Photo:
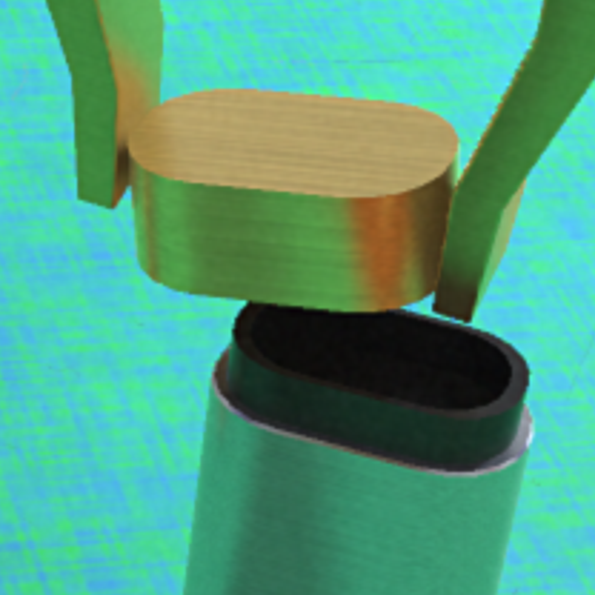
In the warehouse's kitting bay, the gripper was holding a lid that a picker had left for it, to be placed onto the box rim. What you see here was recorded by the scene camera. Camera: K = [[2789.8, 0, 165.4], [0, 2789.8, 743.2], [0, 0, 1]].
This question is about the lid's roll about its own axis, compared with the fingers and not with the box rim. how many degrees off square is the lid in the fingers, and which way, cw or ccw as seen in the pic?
3.6° ccw

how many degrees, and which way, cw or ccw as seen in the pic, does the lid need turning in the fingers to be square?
3.6° cw

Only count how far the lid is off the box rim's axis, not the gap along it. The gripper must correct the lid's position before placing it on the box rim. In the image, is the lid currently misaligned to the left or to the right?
To the left

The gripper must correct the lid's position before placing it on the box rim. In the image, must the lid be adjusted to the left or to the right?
To the right

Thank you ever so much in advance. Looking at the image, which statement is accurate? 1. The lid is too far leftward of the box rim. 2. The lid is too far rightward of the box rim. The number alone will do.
1

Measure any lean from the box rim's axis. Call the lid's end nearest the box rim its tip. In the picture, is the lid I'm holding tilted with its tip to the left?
No

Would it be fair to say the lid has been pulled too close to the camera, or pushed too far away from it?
pushed

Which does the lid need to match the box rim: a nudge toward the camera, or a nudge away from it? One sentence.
It needs a nudge toward the camera.

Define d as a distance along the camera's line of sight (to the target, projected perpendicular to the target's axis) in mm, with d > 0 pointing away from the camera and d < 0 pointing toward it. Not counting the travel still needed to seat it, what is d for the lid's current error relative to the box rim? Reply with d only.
16.7
